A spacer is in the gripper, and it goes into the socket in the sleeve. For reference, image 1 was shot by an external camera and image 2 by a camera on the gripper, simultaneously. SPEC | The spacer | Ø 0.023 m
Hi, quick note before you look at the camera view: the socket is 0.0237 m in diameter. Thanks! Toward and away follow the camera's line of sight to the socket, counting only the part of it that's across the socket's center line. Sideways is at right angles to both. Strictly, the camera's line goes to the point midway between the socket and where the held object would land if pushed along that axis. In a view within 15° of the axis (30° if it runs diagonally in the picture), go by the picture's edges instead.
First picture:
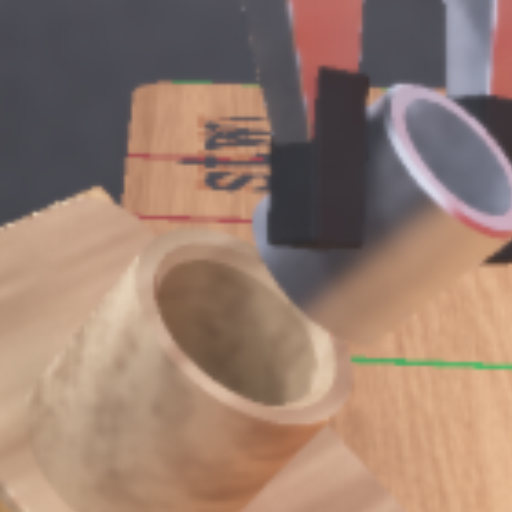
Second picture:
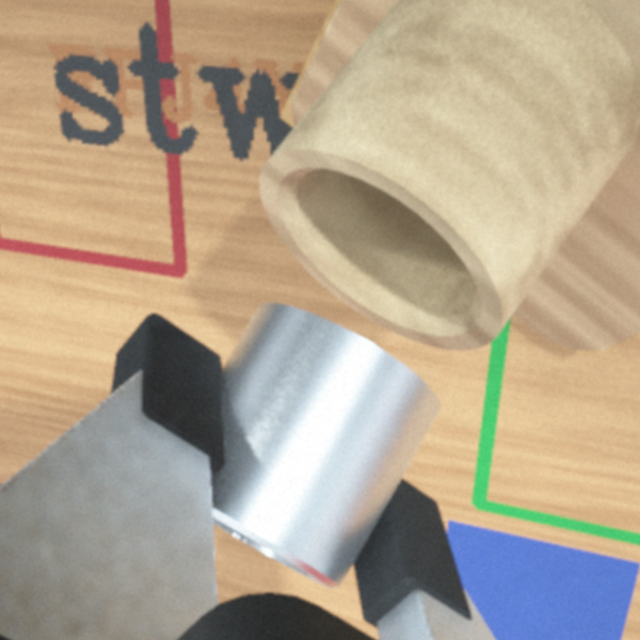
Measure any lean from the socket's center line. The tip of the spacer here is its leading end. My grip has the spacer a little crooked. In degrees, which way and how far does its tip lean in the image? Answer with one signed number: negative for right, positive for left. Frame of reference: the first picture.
8°
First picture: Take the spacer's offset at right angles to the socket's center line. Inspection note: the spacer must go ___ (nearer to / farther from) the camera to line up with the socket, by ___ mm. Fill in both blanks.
Nearer to, 4.1 mm
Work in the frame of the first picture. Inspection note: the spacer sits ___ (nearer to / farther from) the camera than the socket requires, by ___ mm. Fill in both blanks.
Farther from, 4.1 mm
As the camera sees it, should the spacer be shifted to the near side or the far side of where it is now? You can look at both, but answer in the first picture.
the near side
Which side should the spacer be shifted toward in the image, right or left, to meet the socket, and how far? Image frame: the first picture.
Left, 2.6 mm
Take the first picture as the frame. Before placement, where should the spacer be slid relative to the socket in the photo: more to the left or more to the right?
It should be slid more to the left.
